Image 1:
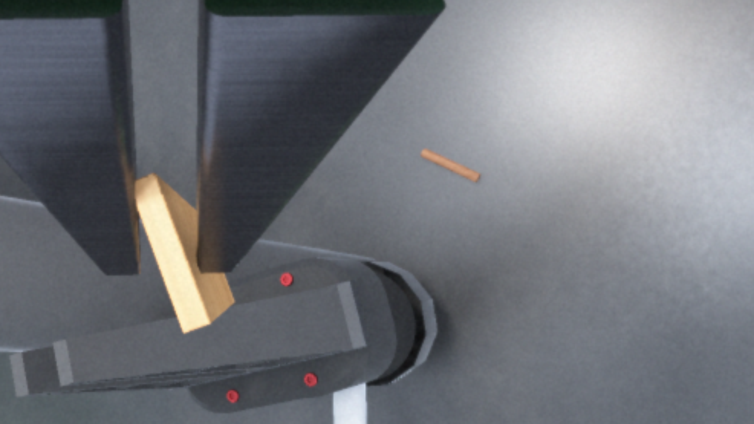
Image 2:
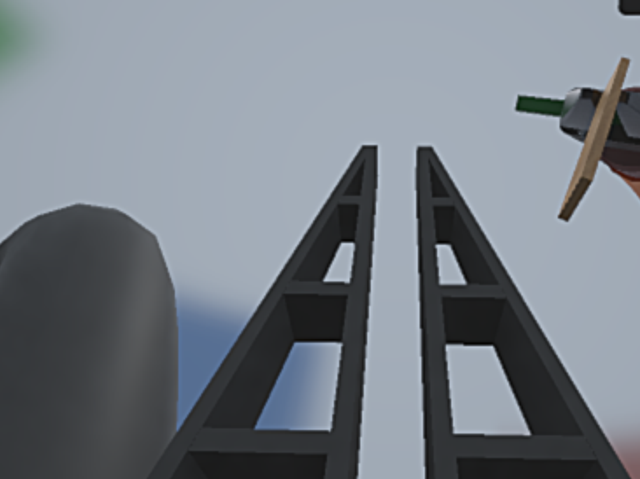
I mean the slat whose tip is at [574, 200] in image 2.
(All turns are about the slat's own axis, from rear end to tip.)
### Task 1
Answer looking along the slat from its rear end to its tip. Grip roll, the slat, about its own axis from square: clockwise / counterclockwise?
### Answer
counterclockwise

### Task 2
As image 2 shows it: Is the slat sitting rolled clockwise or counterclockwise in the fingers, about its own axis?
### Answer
clockwise

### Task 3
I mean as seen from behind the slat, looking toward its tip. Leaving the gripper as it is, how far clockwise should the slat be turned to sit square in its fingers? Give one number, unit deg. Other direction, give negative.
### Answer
19
